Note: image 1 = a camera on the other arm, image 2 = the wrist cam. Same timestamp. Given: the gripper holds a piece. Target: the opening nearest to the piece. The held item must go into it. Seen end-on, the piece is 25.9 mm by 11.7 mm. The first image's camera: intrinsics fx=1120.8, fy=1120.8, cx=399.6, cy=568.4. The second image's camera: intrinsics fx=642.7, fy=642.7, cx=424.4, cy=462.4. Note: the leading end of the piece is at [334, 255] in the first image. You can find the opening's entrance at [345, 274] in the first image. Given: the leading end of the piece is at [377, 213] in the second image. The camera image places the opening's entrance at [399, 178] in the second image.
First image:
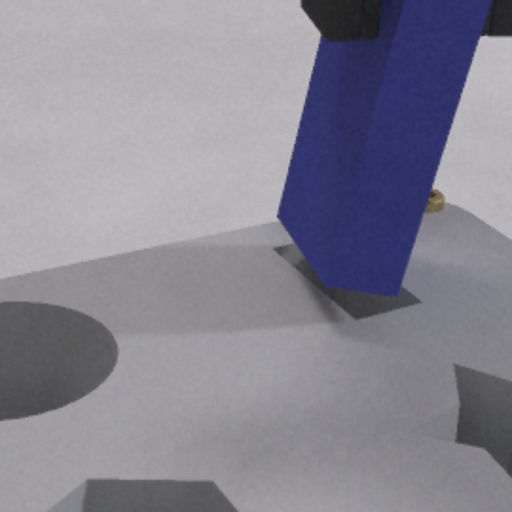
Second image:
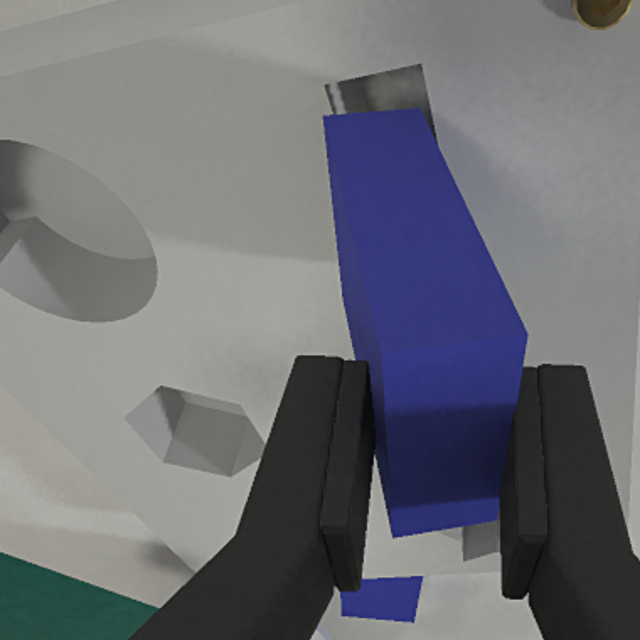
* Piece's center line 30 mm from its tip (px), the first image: [390, 53]
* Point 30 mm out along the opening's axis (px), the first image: [351, 79]
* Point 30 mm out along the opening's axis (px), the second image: [375, 325]
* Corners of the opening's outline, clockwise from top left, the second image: [323, 84], [421, 63], [460, 254], [382, 267]
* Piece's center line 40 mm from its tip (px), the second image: [443, 430]
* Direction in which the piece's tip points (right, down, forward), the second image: [-0.20, -0.76, 0.62]
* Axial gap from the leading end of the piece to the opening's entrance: 4.7 mm
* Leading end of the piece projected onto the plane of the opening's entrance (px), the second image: [380, 194]
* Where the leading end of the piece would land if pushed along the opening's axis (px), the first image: [333, 283]

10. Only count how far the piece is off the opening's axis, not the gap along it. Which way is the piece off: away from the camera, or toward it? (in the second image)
away

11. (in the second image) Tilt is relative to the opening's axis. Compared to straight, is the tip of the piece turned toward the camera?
No

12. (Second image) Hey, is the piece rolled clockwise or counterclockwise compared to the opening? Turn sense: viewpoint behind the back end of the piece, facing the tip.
Clockwise

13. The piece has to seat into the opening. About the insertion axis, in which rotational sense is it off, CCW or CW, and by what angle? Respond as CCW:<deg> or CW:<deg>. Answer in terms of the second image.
CW:13

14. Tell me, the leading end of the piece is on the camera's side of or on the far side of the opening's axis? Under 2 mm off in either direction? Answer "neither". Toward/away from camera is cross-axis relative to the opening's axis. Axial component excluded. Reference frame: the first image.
Camera's side

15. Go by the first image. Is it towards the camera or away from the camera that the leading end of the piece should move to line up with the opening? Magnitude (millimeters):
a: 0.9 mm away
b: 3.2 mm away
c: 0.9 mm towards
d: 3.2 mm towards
b

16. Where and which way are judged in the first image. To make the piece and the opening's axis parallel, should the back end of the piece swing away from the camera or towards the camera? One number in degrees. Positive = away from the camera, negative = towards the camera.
-7

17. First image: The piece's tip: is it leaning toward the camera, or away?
toward
